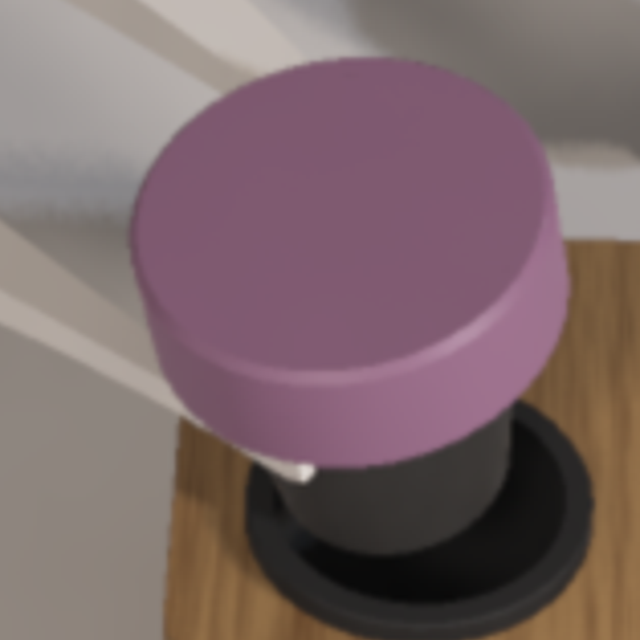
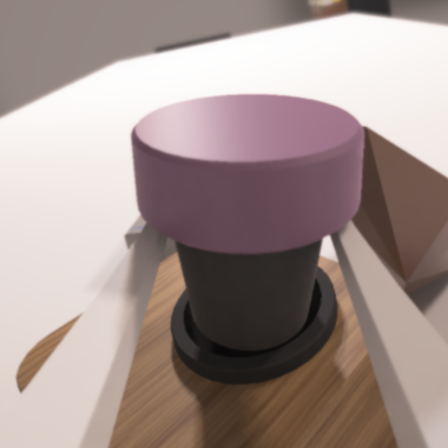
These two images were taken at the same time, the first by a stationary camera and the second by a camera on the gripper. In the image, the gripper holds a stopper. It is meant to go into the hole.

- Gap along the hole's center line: 2.5 mm
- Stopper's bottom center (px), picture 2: [249, 303]
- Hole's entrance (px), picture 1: [420, 495]
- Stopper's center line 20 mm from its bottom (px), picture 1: [369, 347]
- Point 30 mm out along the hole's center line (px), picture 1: [427, 300]
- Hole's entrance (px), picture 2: [251, 299]
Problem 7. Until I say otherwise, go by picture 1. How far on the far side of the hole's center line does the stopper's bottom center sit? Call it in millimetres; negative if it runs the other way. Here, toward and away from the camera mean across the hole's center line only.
2.9
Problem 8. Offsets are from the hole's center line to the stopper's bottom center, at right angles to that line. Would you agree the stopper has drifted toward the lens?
No
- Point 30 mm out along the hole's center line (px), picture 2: [224, 182]
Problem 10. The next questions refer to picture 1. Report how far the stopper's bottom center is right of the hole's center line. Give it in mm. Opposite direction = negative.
-3.1
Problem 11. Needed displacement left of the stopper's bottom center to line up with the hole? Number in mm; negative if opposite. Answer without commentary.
-3.1
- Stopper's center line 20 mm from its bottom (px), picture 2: [248, 222]
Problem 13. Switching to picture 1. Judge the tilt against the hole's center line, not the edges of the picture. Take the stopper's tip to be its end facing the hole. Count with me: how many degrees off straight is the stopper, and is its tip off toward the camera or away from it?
6.6 degrees, away from the camera.
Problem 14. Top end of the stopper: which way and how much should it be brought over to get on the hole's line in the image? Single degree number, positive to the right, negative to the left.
8.4°
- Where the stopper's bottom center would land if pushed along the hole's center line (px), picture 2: [251, 312]
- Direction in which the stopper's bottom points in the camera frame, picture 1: [0.08, 0.63, 0.77]
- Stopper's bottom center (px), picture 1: [393, 459]
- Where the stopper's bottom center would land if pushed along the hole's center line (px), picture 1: [392, 475]
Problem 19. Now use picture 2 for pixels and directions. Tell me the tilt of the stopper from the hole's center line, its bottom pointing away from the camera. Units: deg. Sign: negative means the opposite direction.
3.1
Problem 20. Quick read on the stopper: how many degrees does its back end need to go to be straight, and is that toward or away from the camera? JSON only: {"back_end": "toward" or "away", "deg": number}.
{"back_end": "away", "deg": 3.1}
